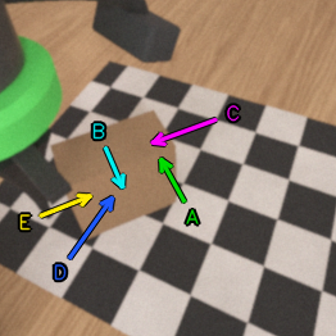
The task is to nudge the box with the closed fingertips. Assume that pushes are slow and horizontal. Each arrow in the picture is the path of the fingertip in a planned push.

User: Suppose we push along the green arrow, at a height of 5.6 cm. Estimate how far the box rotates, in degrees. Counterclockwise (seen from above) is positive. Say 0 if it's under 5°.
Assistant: 20
